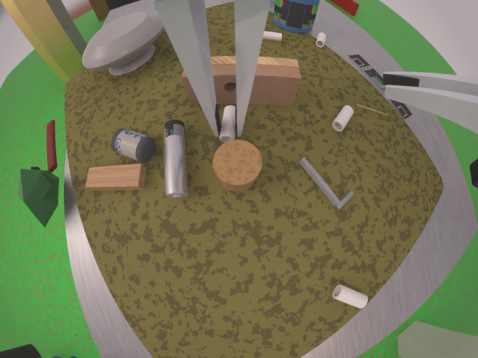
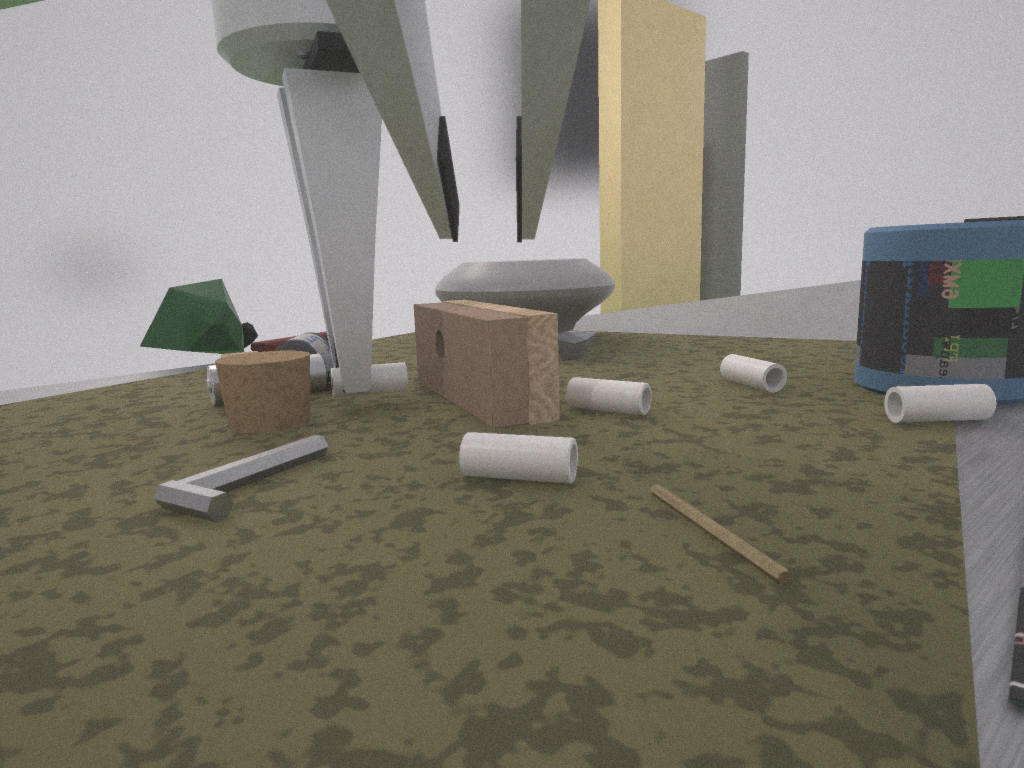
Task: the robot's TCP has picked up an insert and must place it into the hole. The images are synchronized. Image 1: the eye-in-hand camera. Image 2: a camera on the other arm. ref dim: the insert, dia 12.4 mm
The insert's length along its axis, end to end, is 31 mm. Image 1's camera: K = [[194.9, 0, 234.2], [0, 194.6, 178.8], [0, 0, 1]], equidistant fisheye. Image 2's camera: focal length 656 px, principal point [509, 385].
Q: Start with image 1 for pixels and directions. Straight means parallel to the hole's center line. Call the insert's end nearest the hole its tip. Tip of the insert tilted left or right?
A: Right
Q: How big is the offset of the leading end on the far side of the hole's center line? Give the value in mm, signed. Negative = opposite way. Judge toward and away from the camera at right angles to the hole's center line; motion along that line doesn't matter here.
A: 12
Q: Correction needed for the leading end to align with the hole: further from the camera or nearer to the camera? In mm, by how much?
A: 12 mm nearer
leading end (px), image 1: [231, 109]
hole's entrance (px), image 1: [231, 87]
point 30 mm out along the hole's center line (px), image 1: [230, 113]
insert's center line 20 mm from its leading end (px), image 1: [228, 128]
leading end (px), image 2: [405, 376]
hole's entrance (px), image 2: [439, 344]
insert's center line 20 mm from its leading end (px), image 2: [358, 380]
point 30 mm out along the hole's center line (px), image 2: [370, 350]
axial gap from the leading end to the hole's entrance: 16 mm
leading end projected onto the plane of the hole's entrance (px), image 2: [441, 372]
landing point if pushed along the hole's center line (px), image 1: [231, 96]
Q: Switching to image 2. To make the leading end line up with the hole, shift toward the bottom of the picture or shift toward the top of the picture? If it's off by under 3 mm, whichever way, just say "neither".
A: up
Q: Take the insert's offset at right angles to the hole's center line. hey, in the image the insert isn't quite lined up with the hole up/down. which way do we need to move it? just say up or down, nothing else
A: up
